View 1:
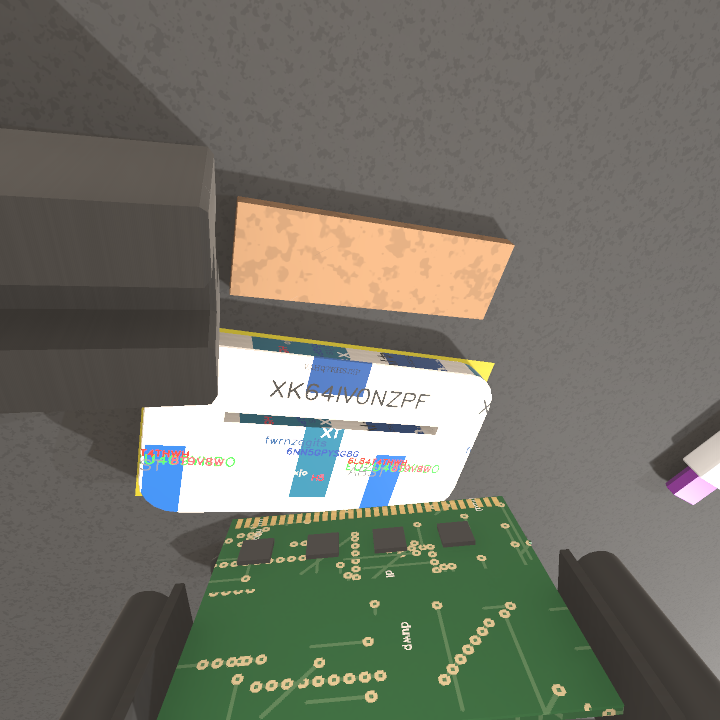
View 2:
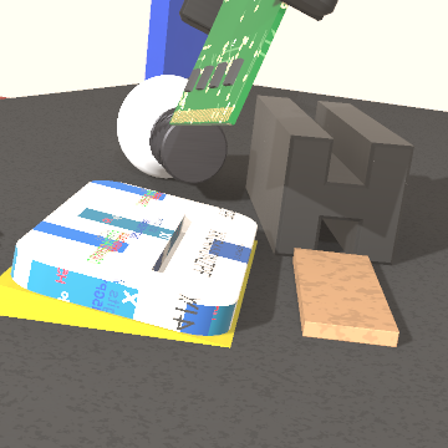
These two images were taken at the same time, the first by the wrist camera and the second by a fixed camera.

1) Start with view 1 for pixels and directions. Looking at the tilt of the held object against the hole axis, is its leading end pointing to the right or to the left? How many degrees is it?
9 deg right
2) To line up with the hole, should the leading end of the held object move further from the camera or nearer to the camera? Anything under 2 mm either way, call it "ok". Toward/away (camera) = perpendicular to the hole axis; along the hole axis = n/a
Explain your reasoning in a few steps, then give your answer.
View 1: leading end at [367, 509], hole at [339, 424]
View 2: leading end at [197, 124], hole at [175, 240]
Let g be the gap along the axis, d the offset away from view 1's camera, and s the offset to the right in view 1
s ≈ -0.6 mm
In view 1 it looks 21.3 mm out along the axis: 0.62 g + 0.78 d = 21.3
In view 2 it looks 31.5 mm out along the axis: 0.96 g - 0.11 d - 0.24 s = 31.5
Solving: g = 32.8 mm, d = 1.2 mm
Answer: ok
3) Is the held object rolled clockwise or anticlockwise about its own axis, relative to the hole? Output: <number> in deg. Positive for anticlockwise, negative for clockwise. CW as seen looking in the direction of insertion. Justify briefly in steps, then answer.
Across its leading end, its midline runs from [238, 521] to [497, 498]
Matched to the hole, that would run from [238, 485] to [491, 533]
So it's rolled about 18° anticlockwise
Answer: 18
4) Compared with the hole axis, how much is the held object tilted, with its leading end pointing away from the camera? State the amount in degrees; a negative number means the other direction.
16
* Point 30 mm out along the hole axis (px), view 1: [366, 497]
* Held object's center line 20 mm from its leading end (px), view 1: [372, 568]
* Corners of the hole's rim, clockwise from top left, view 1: [225, 412], [438, 426], [435, 434], [223, 421]
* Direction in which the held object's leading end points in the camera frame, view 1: [-0.03, -0.27, 0.96]
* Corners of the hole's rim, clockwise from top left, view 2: [185, 213], [195, 216], [163, 273], [150, 270]
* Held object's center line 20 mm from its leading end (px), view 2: [228, 54]
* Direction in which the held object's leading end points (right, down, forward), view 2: [-0.41, 0.91, 0.10]
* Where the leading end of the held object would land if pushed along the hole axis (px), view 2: [170, 239]
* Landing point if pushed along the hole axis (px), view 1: [338, 428]
